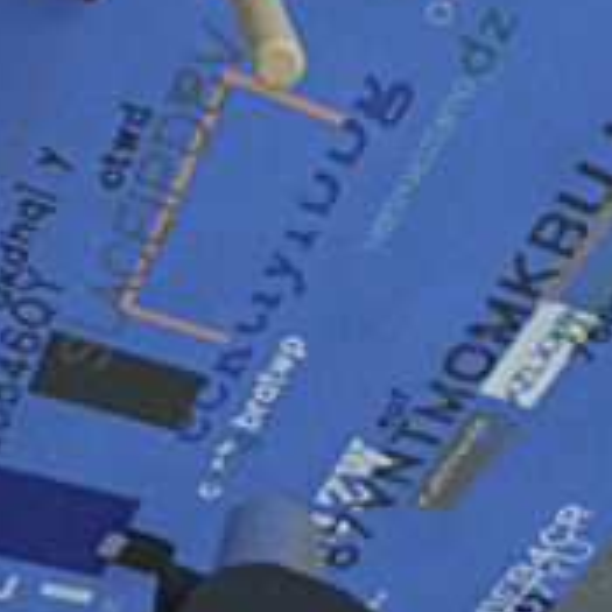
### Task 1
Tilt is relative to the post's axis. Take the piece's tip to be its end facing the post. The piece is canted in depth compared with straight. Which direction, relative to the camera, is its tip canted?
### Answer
Away from the camera

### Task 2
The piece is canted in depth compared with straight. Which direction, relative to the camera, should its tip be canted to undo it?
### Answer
Toward the camera

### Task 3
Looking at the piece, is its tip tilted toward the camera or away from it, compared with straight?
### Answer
away

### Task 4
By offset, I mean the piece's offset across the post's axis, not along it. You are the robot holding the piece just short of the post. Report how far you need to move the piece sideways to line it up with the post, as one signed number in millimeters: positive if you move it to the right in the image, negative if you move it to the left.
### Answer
+13.3 mm

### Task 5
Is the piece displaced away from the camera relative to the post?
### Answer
Yes

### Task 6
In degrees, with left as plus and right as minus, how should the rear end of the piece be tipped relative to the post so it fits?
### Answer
-15°

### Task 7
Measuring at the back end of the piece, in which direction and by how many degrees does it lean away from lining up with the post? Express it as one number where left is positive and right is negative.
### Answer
+15°

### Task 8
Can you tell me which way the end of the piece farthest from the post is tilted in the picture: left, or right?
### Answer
Left
